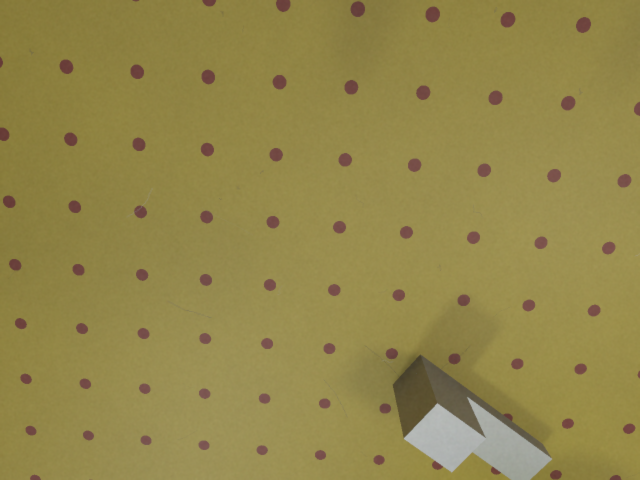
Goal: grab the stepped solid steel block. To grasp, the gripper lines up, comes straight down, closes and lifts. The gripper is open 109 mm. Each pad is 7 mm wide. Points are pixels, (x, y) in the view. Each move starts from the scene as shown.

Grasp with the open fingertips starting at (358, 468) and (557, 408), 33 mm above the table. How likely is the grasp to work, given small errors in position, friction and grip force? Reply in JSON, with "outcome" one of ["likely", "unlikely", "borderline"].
{"outcome": "unlikely"}

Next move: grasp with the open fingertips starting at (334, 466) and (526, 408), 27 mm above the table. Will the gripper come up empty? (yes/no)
yes

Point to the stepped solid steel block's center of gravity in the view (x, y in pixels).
(456, 419)

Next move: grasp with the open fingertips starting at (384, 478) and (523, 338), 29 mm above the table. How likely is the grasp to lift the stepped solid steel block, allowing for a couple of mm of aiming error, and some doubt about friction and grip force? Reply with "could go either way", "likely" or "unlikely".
likely
